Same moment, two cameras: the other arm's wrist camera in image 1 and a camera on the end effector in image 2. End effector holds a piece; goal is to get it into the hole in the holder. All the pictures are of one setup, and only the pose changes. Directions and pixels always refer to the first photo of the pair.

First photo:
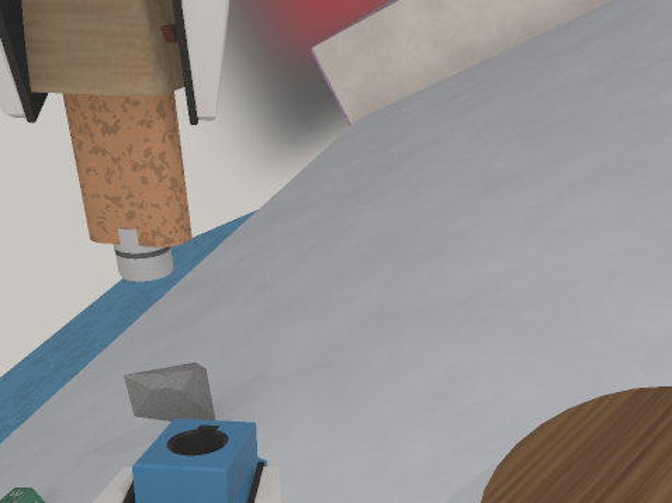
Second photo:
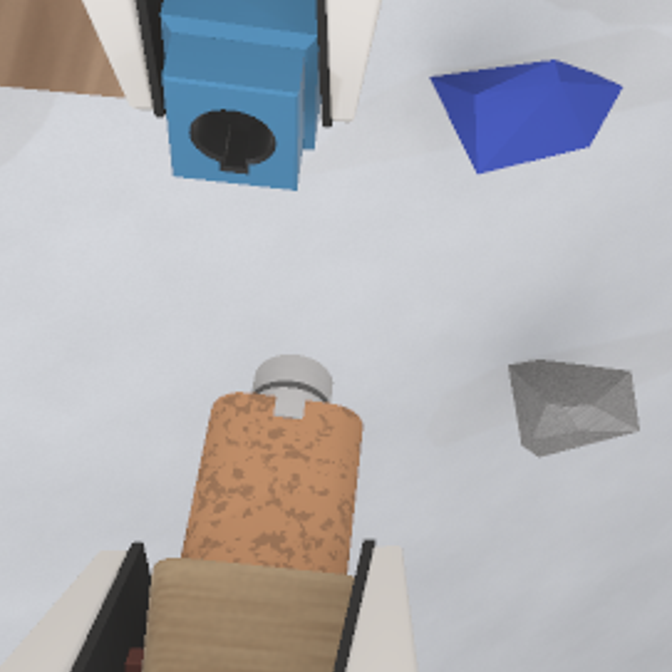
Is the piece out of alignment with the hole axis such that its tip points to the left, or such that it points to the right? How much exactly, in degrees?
3° right
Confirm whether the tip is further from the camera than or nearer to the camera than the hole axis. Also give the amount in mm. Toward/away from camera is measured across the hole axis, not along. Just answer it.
13.6 mm further
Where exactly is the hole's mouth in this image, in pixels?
(197, 441)
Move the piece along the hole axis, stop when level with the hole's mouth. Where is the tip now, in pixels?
(160, 416)
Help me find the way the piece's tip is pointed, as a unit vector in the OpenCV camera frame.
[-0.01, 0.89, 0.46]

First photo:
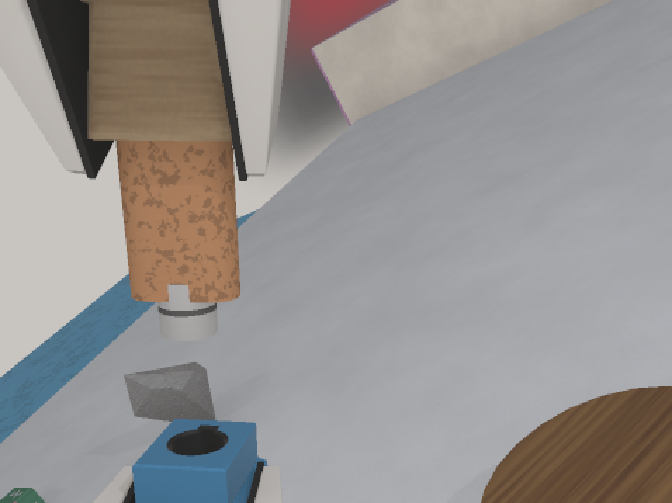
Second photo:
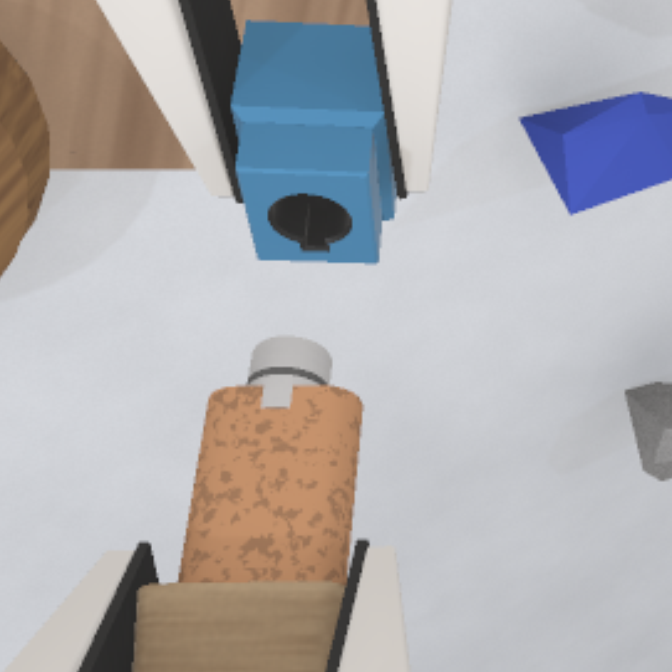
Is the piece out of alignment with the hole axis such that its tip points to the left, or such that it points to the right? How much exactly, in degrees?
0°
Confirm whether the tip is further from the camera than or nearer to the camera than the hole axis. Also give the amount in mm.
0.1 mm further
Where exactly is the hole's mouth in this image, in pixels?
(197, 441)
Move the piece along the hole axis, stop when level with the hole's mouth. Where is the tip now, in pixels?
(197, 441)
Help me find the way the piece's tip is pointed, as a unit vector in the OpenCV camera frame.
[-0.01, 0.95, 0.31]

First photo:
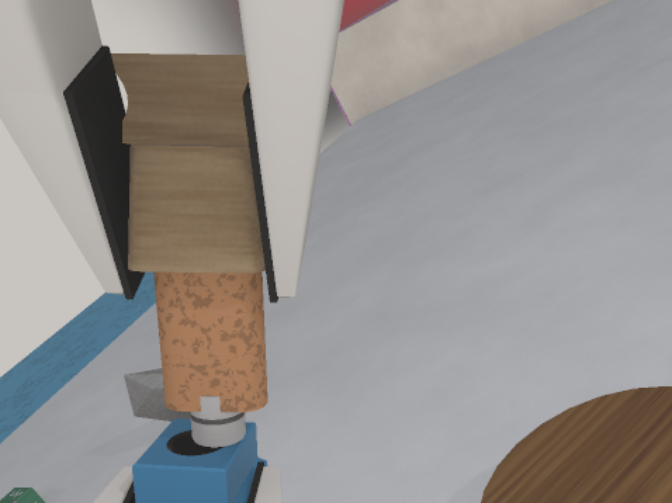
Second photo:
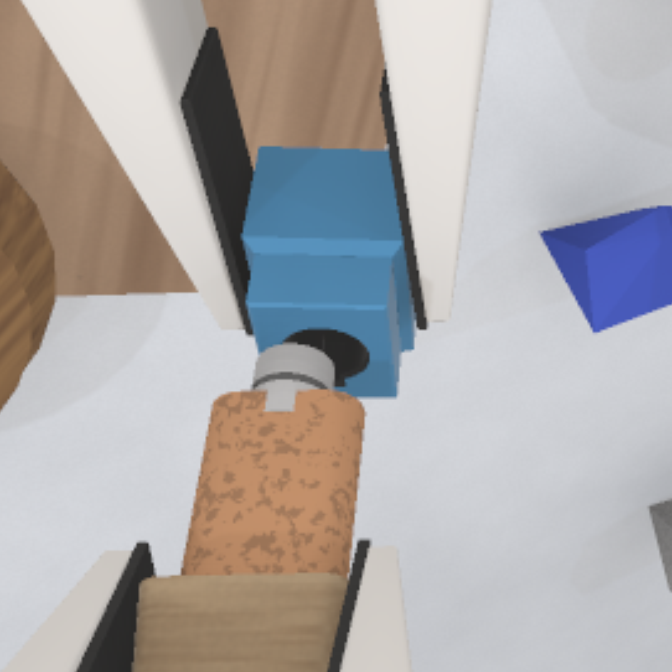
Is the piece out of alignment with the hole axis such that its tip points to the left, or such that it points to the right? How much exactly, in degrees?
0°
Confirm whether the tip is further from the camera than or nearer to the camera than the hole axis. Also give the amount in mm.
0.1 mm further
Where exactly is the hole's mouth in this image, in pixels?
(197, 441)
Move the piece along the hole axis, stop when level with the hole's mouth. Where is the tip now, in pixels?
(219, 439)
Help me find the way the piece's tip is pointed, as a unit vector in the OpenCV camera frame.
[-0.01, 0.95, 0.31]

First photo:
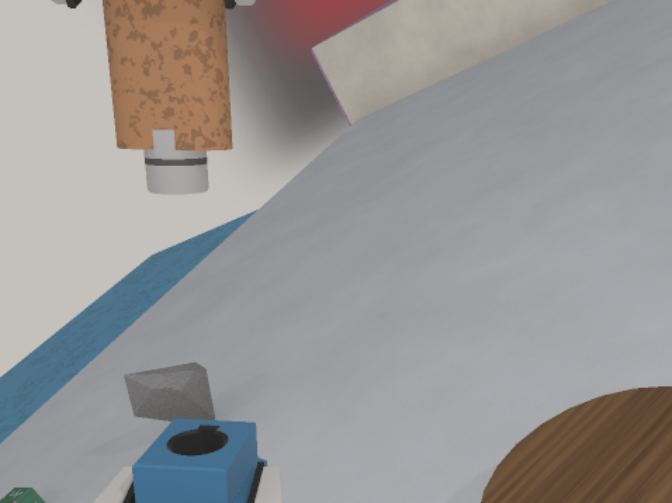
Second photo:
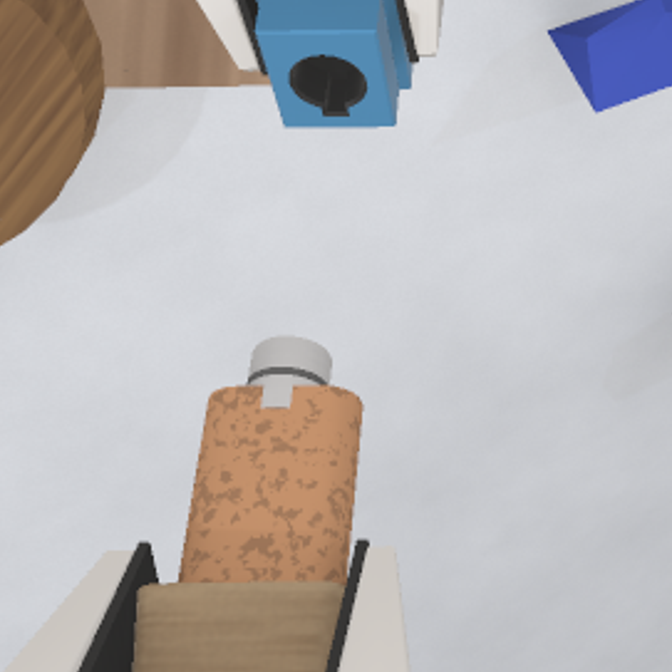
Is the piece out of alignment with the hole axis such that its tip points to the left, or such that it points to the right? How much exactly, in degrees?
0°
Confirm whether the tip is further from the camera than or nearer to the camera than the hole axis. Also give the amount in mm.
0.0 mm
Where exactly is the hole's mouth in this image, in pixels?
(197, 441)
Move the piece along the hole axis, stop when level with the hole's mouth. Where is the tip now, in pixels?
(197, 441)
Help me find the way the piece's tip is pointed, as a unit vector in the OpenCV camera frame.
[-0.01, 0.95, 0.31]

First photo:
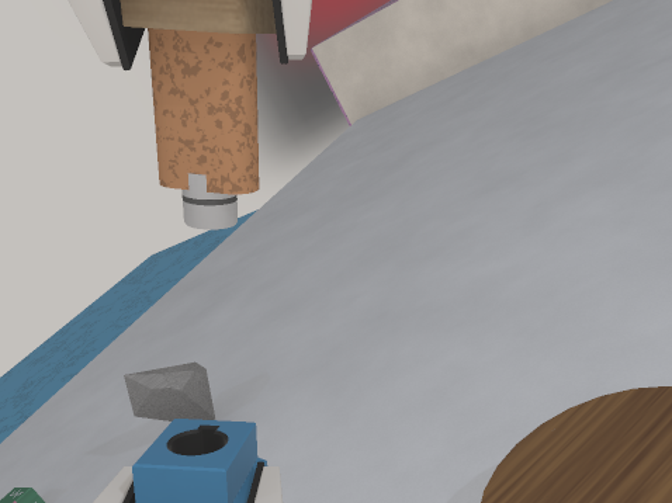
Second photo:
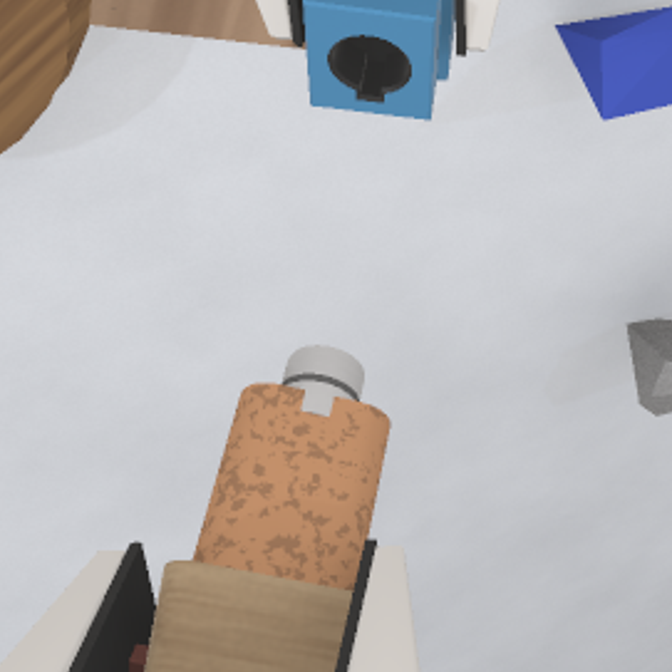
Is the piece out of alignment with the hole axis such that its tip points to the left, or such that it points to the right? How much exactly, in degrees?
1° left
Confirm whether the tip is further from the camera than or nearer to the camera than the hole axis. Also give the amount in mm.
12.9 mm further
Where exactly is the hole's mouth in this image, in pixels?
(197, 441)
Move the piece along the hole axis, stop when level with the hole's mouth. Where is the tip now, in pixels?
(223, 411)
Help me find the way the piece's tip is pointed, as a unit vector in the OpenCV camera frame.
[-0.05, 0.91, 0.40]
